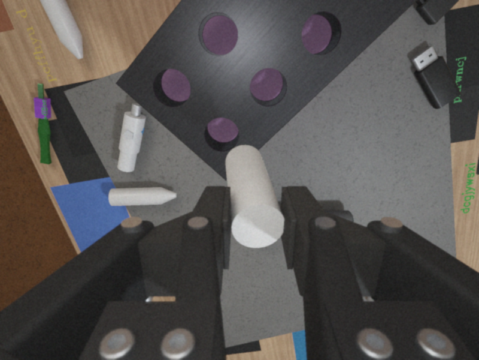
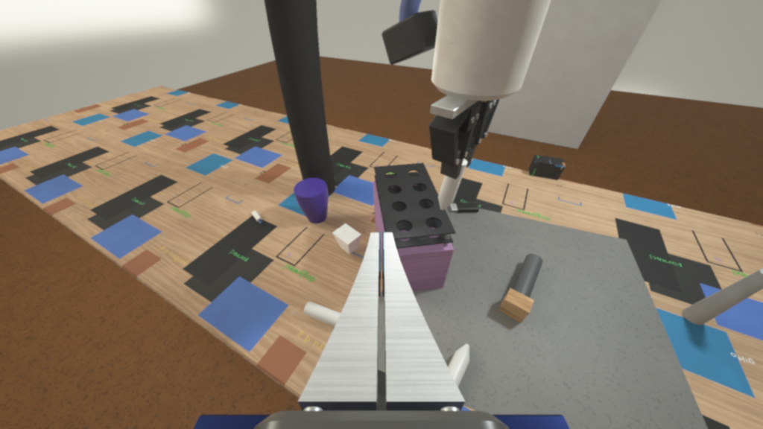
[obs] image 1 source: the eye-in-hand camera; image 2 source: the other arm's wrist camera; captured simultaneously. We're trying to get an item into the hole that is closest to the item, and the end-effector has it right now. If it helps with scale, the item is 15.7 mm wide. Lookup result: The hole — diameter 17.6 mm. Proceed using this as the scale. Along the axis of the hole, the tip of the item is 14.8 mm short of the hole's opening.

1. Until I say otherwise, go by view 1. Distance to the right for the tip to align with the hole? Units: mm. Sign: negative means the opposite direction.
-10.0
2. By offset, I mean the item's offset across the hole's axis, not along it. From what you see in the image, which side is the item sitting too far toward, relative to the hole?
The right
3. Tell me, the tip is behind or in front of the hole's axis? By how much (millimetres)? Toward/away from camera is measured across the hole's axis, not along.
behind, 1.5 mm
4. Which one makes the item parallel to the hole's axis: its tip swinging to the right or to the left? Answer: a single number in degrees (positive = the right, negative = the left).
+6
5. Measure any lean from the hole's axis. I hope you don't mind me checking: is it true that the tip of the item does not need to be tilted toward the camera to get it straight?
Yes
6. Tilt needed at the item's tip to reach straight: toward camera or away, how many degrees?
Away, 4°
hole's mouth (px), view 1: [221, 135]
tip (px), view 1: [241, 149]
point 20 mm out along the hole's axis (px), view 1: [219, 147]
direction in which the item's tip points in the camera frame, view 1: [-0.09, -0.47, 0.88]
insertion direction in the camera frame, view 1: [0.00, -0.40, 0.92]
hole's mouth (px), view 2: [433, 222]
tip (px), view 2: [442, 208]
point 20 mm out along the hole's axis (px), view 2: [436, 209]
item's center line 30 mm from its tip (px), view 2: [450, 185]
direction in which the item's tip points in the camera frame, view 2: [-0.10, 0.74, 0.66]
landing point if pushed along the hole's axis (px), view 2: [440, 218]
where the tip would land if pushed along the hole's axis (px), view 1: [241, 140]
